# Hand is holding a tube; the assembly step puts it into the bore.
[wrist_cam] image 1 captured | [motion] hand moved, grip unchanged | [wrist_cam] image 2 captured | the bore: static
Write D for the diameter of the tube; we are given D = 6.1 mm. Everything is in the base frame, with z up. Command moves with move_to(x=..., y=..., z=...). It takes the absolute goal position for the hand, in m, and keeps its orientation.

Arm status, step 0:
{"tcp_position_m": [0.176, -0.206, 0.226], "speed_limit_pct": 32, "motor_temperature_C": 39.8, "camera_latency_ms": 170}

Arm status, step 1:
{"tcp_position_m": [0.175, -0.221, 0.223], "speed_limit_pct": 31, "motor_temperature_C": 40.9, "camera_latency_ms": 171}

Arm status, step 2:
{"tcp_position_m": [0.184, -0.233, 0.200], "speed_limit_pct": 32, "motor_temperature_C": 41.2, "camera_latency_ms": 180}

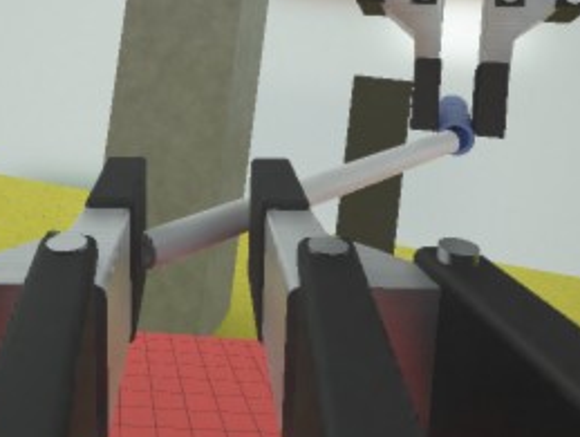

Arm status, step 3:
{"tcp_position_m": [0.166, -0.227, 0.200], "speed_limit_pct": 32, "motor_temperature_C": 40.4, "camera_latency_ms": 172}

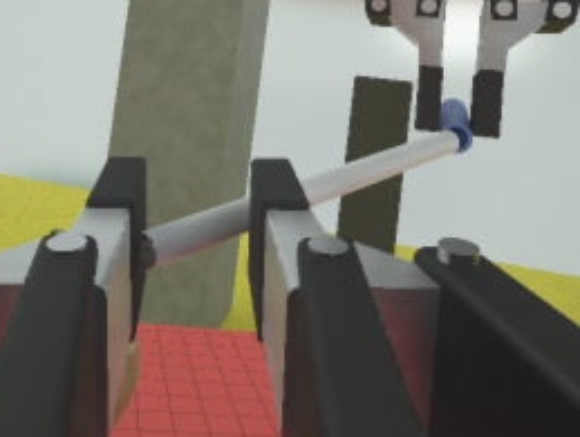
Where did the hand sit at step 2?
[0.184, -0.233, 0.200]
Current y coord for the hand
-0.227 m
